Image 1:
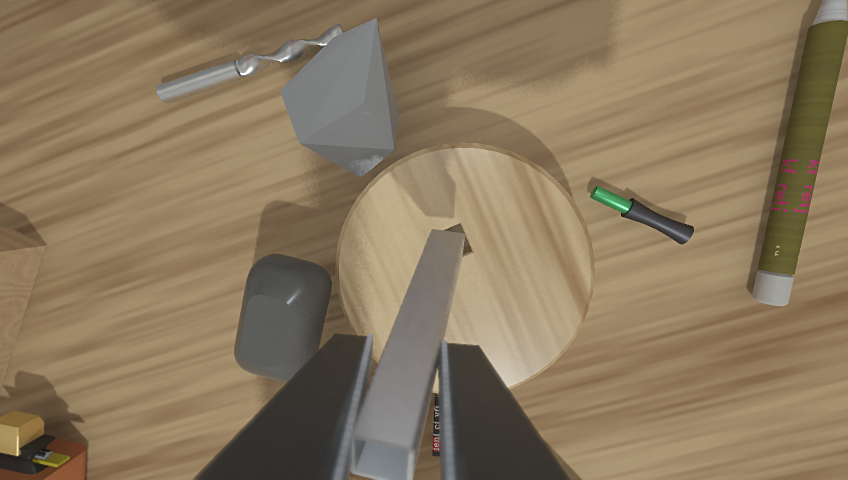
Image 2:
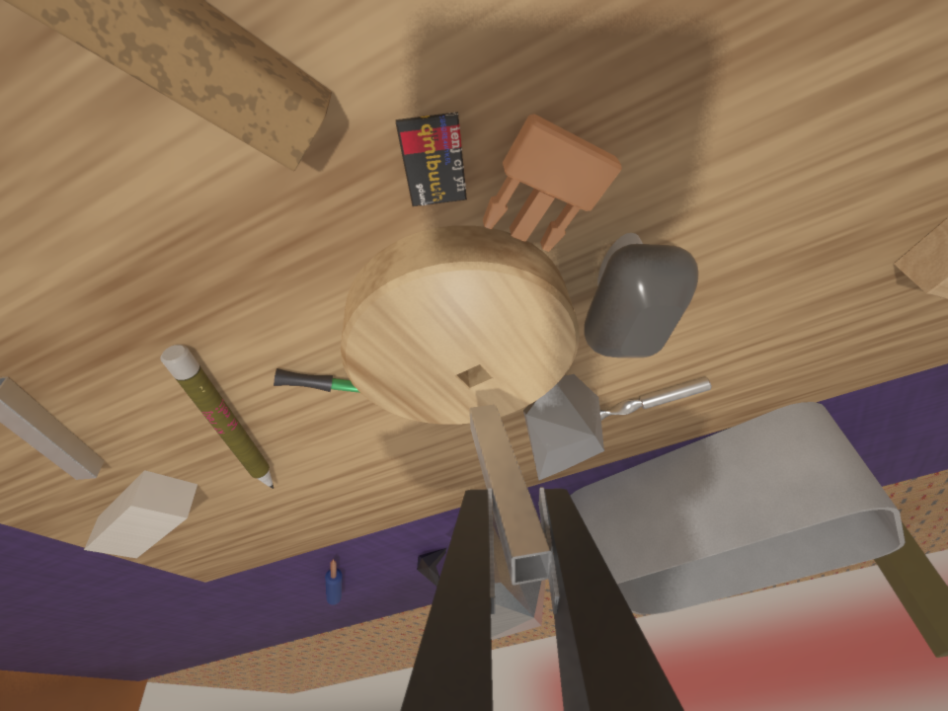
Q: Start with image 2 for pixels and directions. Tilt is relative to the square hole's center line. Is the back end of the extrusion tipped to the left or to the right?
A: right

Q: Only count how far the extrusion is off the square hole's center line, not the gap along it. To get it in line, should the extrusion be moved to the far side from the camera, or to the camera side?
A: To the camera side, 1.6 mm.

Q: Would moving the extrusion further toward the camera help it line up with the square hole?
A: Yes

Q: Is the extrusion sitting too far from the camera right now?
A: Yes

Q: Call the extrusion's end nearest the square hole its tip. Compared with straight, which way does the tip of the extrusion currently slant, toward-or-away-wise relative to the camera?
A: Away from the camera

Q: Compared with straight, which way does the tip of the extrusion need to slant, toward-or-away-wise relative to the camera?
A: Toward the camera

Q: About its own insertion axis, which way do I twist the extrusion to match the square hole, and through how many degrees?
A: Counterclockwise, through 30.4 degrees.

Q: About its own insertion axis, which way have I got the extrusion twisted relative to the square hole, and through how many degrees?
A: Clockwise, through 30.4 degrees.

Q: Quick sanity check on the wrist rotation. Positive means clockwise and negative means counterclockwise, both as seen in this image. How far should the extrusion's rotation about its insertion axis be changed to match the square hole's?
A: -30.4°

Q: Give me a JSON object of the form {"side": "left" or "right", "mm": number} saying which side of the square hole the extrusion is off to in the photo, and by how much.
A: {"side": "right", "mm": 1.2}
